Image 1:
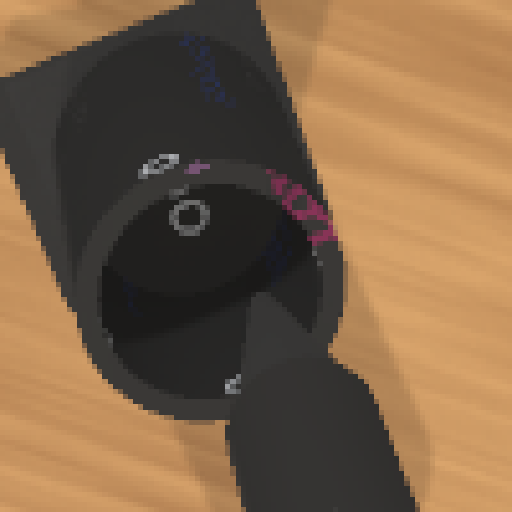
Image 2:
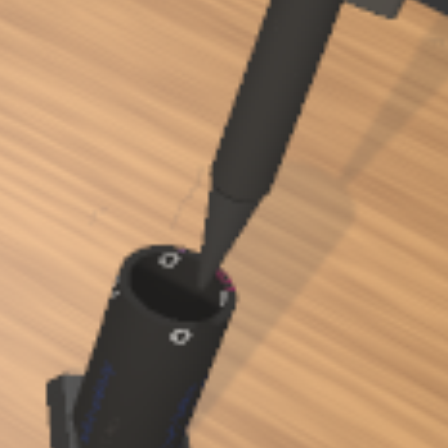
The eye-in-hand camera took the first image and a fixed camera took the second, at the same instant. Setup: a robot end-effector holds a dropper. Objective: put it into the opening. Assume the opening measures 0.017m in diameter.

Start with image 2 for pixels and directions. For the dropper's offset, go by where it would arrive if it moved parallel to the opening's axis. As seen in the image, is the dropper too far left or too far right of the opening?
Too far right
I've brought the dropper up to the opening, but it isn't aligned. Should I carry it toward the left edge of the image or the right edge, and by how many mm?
The left edge, 3.7 mm
